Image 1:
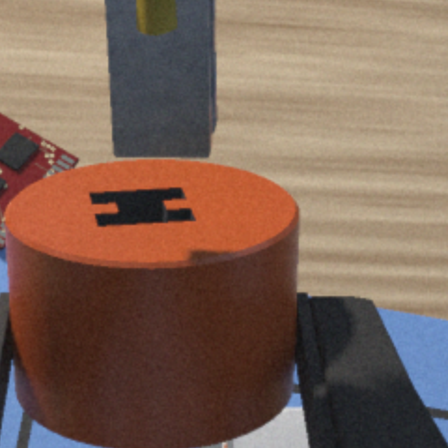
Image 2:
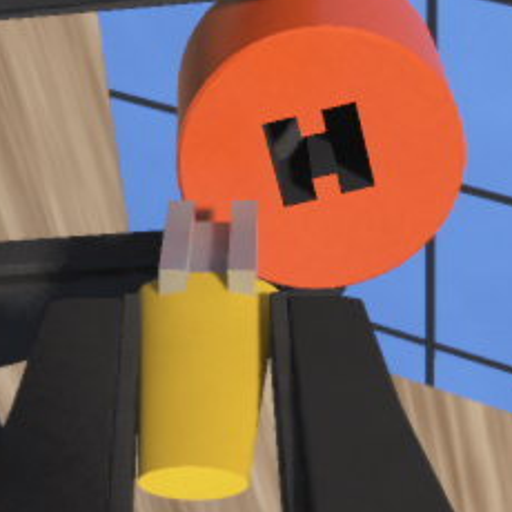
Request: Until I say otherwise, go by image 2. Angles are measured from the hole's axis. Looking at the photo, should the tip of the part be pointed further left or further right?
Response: It should be pointed further left.
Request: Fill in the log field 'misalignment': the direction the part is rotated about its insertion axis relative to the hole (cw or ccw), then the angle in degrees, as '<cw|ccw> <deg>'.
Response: cw 14.1
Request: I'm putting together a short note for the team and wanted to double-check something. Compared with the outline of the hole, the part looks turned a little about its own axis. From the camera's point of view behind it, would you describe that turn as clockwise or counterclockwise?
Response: Clockwise
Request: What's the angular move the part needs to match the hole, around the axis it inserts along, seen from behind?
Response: 14.1 degrees counterclockwise
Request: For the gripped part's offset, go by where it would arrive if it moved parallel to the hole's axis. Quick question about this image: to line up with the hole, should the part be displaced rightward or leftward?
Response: It should be displaced rightward.
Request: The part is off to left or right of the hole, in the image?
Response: Left
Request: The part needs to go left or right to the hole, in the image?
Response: Right
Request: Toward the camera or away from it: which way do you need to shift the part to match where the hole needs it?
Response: Toward
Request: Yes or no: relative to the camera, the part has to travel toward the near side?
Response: Yes
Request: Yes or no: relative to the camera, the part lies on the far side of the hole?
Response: Yes
